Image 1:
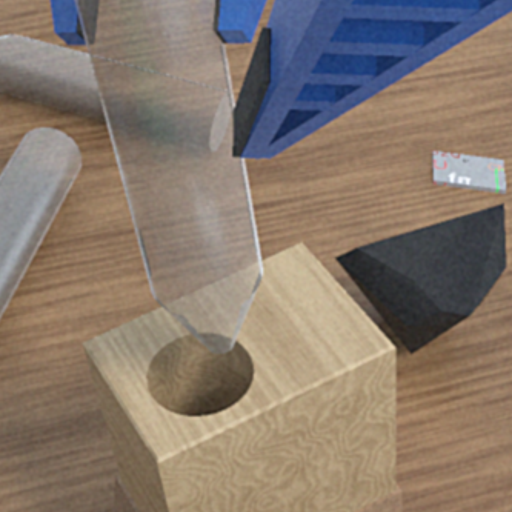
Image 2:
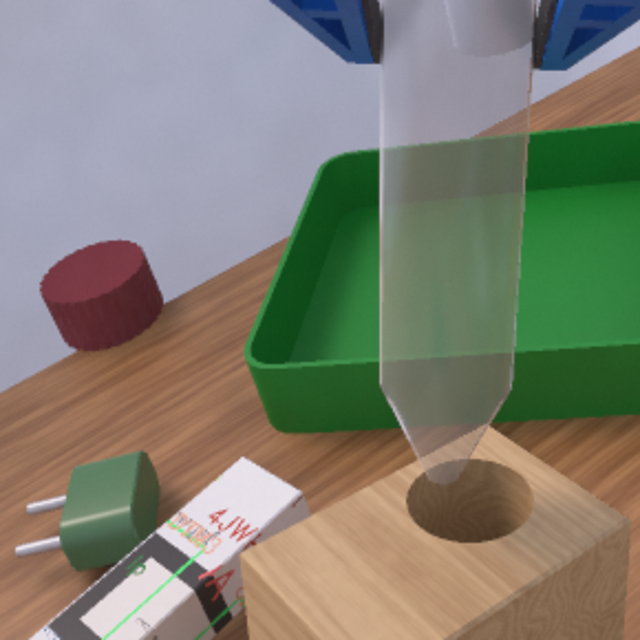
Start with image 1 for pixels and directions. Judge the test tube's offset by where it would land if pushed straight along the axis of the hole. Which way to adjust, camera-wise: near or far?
Near.
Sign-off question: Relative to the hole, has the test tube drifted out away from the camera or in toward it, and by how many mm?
Out away from the camera, 0.8 mm
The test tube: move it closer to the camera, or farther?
Closer
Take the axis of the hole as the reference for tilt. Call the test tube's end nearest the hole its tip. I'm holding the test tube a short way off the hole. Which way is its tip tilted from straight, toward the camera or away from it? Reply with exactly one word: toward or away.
toward
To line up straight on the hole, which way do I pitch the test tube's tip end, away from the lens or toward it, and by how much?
Away from the lens, 1.5°
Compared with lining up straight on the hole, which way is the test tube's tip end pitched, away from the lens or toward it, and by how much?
Toward the lens, 1.5°
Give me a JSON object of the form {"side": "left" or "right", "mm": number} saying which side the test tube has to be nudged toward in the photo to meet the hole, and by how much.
{"side": "left", "mm": 6.8}
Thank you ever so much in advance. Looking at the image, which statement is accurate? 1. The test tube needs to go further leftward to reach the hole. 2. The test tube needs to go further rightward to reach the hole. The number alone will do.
1
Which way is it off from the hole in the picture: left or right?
Right
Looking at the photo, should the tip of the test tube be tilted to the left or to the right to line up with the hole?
To the left.
